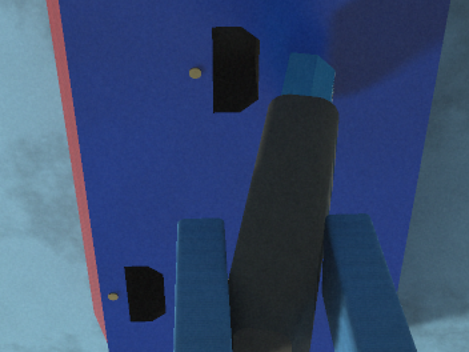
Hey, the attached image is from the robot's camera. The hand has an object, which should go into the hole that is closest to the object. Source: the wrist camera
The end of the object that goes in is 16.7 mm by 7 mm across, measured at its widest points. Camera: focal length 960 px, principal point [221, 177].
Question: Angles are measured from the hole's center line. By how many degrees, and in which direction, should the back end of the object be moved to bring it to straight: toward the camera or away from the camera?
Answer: 2°, away from the camera

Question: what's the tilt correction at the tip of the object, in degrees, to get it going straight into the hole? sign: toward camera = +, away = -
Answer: +2°

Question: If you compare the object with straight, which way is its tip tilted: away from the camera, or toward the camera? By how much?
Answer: Away from the camera, 2 degrees

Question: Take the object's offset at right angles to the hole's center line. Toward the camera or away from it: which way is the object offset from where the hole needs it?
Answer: Away

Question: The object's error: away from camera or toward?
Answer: Away from the camera.

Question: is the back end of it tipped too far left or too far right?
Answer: left

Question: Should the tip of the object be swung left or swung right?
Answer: It should be swung left.

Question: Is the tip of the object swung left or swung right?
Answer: It's swung right.

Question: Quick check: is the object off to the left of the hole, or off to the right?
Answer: It's off to the right.
